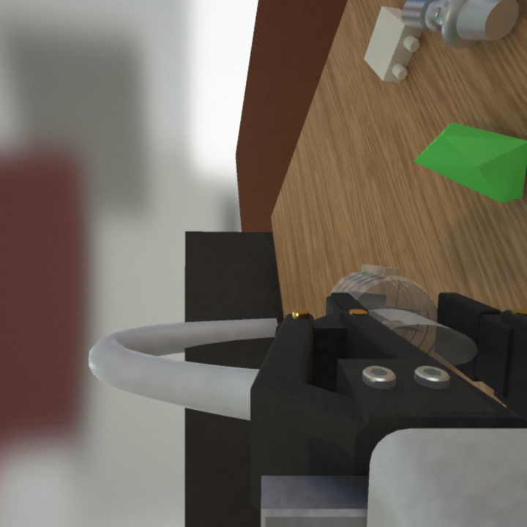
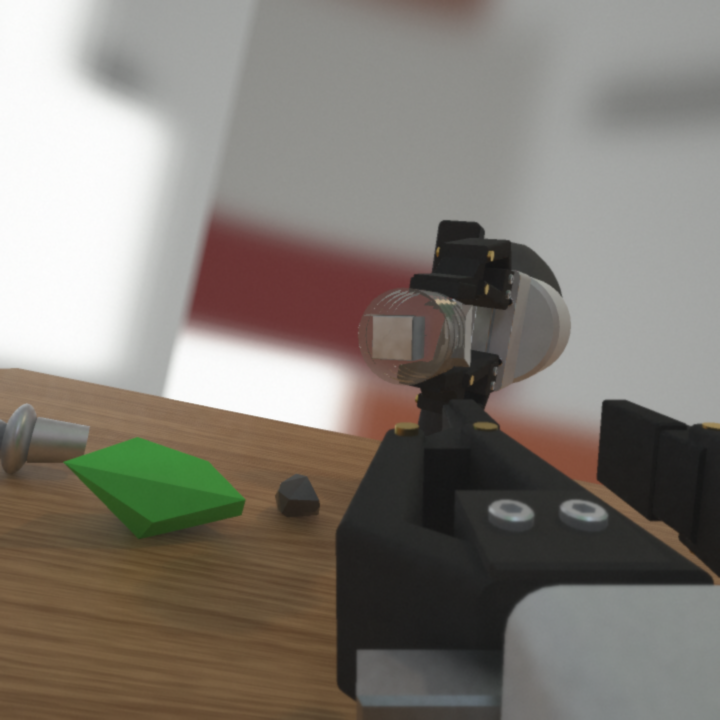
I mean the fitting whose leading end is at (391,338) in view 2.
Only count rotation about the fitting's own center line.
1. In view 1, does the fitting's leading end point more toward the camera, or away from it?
away
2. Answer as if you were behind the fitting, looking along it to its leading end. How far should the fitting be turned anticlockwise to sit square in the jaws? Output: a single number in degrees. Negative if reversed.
7.0
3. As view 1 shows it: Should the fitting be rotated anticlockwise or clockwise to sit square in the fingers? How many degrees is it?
7.0 degrees anticlockwise
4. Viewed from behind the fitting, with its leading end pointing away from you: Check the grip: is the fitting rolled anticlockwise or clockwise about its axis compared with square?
clockwise
